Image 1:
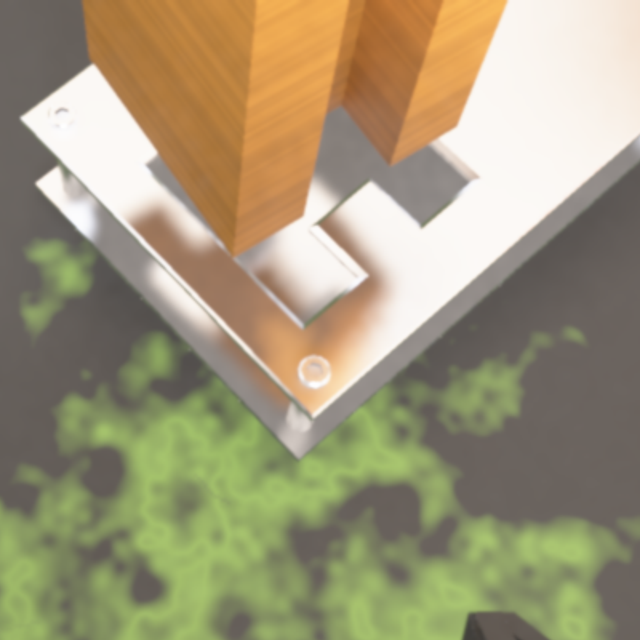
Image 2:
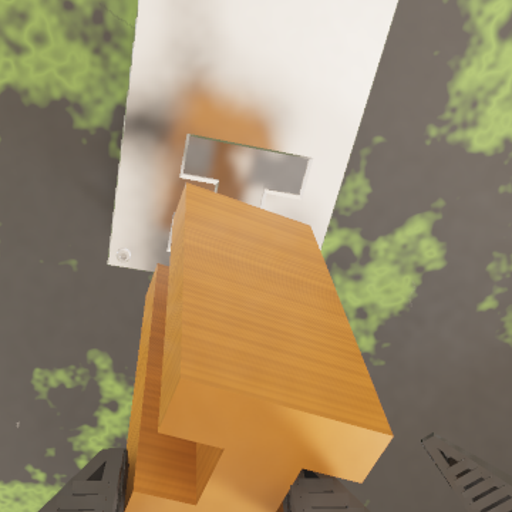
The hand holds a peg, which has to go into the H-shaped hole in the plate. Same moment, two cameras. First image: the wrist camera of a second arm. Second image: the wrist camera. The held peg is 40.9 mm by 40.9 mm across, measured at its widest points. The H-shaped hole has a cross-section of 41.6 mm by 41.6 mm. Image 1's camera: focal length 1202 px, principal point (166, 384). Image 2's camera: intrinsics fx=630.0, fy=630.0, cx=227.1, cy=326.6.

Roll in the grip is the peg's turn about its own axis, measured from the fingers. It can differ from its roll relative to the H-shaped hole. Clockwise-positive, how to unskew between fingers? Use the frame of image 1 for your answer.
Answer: -20°
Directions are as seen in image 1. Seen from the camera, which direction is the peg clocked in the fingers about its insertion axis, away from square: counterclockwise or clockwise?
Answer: clockwise
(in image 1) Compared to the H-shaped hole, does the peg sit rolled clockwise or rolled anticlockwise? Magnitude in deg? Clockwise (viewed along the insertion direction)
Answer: clockwise, 9°
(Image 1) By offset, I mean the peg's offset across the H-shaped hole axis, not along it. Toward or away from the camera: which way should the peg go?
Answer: Away from the camera
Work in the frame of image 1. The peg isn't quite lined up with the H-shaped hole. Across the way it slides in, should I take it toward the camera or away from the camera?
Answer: away
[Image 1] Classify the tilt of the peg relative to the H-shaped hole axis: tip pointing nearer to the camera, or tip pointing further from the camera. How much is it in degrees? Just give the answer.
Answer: 0°
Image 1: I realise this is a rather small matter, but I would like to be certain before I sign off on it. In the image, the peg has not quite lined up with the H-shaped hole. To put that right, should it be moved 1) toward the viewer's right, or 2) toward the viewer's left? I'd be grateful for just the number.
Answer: 1
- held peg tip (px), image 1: (270, 92)
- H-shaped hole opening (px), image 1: (308, 169)
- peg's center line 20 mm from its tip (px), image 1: (281, 11)
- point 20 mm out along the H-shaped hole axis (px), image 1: (320, 107)
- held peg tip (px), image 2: (226, 261)
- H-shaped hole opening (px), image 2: (237, 206)
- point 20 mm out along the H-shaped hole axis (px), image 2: (241, 229)
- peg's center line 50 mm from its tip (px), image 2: (234, 349)
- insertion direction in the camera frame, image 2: [-0.05, -0.53, 0.84]
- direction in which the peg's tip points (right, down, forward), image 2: [-0.05, -0.53, 0.84]
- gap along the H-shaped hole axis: 28.6 mm
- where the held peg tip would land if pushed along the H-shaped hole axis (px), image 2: (222, 225)
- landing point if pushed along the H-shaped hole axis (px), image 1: (259, 183)
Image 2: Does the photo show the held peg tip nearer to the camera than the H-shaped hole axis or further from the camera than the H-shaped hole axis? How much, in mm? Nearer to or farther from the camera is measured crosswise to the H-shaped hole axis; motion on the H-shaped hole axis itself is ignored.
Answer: further, 6.6 mm
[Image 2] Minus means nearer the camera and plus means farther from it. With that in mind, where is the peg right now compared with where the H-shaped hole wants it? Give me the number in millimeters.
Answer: +6.6 mm
